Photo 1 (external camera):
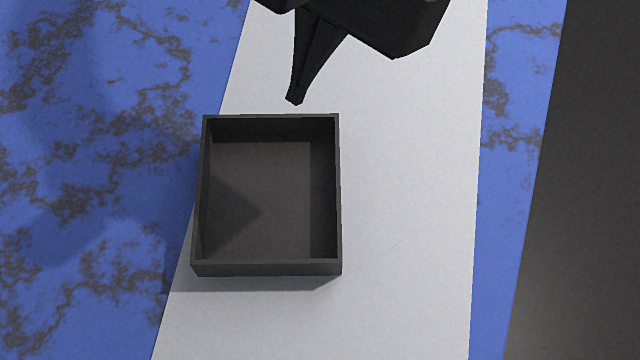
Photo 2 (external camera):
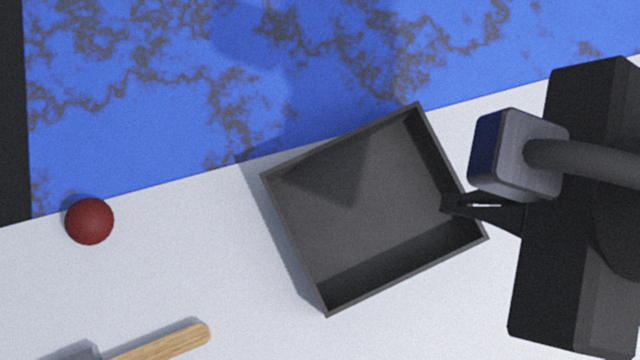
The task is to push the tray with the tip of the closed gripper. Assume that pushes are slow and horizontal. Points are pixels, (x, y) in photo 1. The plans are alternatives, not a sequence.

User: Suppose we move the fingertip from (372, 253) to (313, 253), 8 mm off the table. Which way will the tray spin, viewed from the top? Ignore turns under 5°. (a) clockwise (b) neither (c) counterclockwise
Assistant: a

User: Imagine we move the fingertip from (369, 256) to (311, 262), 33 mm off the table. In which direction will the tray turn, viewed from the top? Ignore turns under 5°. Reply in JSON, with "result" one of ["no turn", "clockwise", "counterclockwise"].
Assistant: {"result": "clockwise"}

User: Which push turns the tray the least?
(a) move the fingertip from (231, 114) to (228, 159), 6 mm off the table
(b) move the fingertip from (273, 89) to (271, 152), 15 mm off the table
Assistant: (b)

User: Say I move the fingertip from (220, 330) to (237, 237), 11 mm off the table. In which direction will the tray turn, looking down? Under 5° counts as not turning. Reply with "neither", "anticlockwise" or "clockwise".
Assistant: clockwise

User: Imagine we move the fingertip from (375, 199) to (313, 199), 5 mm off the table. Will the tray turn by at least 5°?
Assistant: No.

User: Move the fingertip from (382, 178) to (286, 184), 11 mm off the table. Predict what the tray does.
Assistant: It slides, and turns counterclockwise by about 10° (seen from above).
